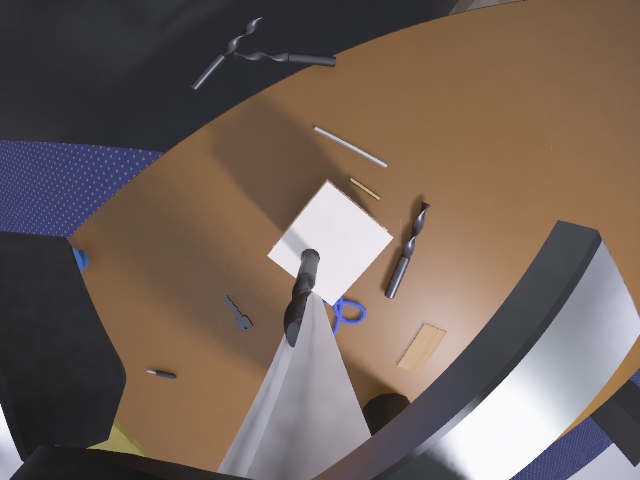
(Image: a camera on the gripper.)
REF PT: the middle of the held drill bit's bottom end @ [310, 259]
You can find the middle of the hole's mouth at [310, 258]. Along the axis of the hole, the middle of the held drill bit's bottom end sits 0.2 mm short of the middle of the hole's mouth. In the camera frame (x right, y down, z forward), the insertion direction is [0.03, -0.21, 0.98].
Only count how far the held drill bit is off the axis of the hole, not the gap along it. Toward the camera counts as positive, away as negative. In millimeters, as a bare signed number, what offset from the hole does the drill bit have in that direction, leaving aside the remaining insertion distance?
-1.2
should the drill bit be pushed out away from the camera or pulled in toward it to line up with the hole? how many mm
pulled in toward the camera, 1.2 mm
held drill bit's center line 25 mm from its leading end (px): [308, 269]
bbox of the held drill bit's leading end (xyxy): [304, 253, 316, 265]
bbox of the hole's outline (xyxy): [300, 248, 319, 267]
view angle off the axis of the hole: 16°
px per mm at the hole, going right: 1.3
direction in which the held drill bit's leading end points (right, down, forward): [0.03, -0.21, 0.98]
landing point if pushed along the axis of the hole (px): [310, 259]
